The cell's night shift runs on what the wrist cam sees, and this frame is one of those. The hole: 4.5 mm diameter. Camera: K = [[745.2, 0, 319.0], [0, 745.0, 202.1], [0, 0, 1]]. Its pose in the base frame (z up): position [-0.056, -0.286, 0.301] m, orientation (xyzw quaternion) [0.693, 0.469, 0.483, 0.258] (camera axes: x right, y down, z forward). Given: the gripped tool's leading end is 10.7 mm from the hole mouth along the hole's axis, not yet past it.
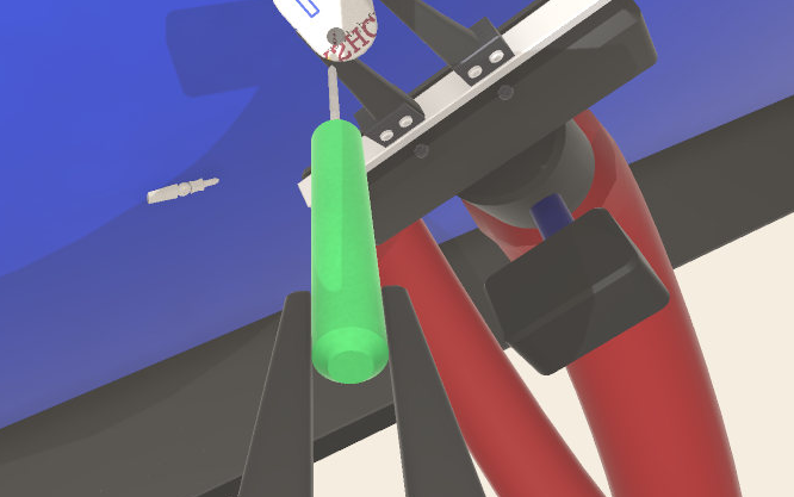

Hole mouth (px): (336, 36)
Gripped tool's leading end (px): (331, 65)
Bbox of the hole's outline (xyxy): [326, 27, 345, 45]
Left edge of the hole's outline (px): (326, 37)
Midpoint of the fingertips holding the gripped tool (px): (346, 299)
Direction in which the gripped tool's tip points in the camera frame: [-0.01, -0.54, 0.84]
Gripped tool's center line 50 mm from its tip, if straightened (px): (339, 178)
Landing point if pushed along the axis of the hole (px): (330, 48)
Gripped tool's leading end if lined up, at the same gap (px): (337, 53)
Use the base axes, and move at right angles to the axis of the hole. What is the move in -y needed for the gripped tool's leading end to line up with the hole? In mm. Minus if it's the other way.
-2.1
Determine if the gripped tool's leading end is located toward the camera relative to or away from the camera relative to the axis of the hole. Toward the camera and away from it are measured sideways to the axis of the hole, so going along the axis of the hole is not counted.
Away
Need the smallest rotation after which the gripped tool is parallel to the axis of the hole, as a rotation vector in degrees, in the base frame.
[0, 1, 0]
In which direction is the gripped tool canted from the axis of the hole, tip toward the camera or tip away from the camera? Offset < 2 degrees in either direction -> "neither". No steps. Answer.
neither
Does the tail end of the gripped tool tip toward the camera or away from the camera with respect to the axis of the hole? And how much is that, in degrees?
Toward, 1 degree
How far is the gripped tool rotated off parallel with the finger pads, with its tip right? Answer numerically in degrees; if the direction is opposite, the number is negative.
0
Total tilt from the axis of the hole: 1 degree
